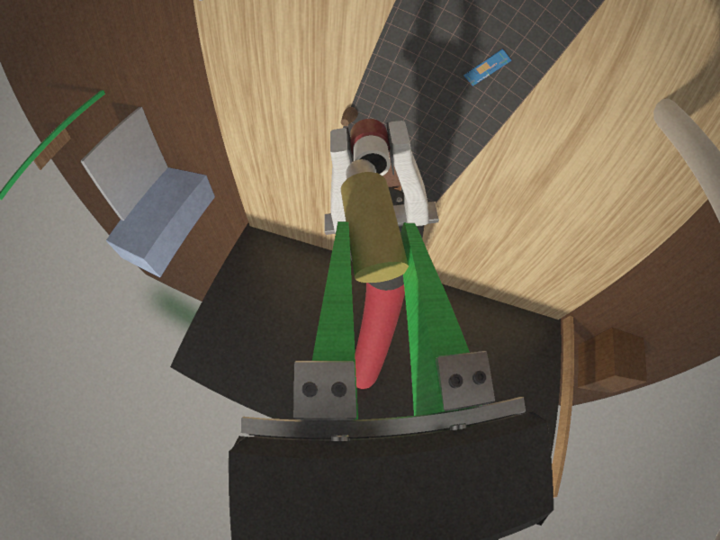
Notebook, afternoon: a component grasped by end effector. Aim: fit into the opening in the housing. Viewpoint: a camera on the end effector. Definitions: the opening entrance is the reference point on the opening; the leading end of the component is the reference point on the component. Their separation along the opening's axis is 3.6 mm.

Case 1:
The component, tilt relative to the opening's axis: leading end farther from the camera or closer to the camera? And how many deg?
closer, 9.6 degrees
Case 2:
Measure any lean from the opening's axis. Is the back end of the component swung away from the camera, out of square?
Yes
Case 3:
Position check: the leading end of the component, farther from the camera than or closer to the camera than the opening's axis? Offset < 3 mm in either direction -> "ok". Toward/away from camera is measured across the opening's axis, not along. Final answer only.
ok
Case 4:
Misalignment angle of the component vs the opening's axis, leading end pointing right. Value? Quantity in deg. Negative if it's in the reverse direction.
-6.6
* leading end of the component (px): (359, 167)
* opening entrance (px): (372, 164)
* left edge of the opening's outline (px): (357, 166)
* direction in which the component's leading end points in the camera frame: [-0.15, -0.91, 0.38]
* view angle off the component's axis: 49.1 degrees
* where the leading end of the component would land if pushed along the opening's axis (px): (359, 163)
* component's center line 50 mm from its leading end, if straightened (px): (363, 249)
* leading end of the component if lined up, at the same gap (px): (372, 169)
